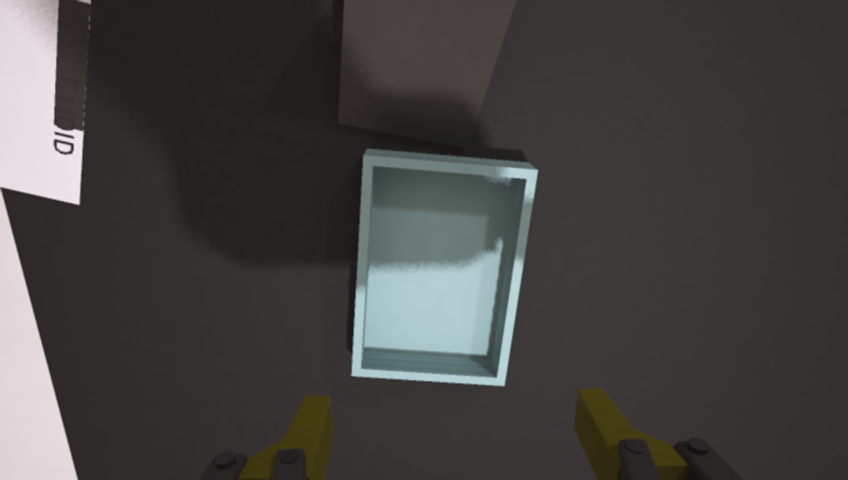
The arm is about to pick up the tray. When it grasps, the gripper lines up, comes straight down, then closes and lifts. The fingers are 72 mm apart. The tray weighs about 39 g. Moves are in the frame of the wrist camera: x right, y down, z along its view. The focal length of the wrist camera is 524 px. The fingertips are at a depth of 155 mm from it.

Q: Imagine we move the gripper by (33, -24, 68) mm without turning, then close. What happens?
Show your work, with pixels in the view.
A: Open fingertips: (437, 304) and (606, 300)
Their height above the table: 28 mm
Way in: clear.
Between the pads: nothing. They close 9 mm short of it.
Answer: The fingers miss it, and close on air.

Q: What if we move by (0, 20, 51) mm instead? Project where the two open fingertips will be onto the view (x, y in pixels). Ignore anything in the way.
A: (354, 423) and (538, 417)

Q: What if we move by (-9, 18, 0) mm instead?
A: (299, 477) and (543, 470)
